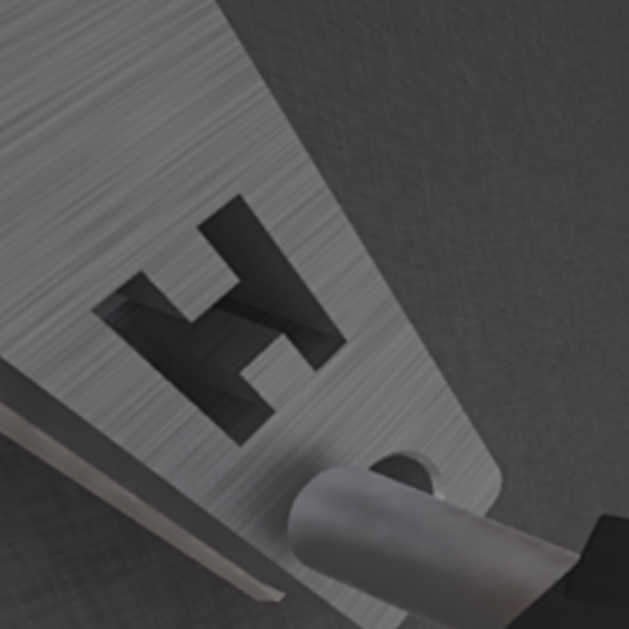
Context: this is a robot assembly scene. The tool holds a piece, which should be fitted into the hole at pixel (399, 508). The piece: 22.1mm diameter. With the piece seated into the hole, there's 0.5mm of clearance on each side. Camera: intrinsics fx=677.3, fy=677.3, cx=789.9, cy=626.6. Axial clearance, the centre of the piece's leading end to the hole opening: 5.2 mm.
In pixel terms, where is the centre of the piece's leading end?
(342, 520)
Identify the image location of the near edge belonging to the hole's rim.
(360, 490)
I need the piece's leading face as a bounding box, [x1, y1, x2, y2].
[288, 465, 389, 573]
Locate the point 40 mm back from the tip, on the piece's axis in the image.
(515, 593)
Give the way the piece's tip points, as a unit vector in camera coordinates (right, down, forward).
[-0.91, -0.37, 0.17]
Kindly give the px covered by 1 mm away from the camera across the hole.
3.4
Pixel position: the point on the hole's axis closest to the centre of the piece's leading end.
(418, 516)
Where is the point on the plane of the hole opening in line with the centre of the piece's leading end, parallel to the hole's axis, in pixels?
(321, 511)
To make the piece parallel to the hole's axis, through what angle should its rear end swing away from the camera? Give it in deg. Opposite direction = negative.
0
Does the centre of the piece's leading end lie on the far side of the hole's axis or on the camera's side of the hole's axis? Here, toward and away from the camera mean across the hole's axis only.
Camera's side
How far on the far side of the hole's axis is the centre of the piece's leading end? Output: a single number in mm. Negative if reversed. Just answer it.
-17.8
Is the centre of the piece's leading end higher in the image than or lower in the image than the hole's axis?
Lower
